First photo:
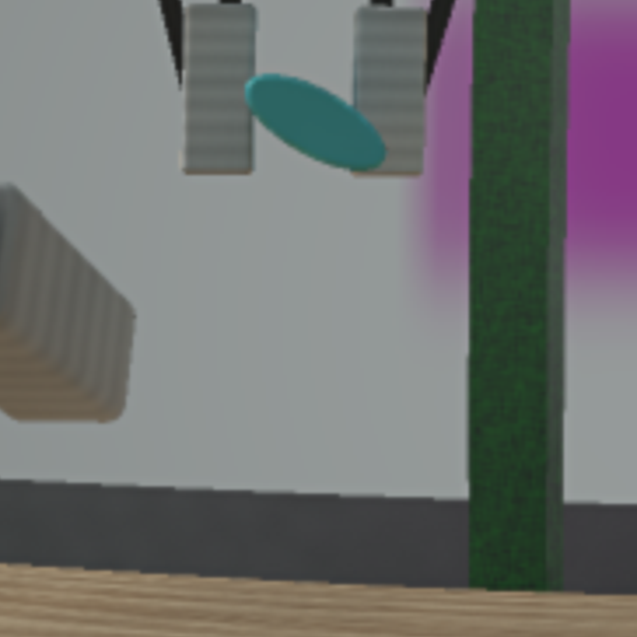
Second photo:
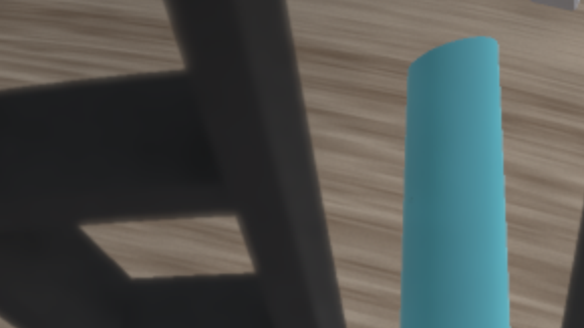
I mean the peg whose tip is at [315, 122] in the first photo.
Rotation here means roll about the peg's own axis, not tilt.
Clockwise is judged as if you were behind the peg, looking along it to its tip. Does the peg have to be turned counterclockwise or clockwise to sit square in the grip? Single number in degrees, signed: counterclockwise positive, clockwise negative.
-28
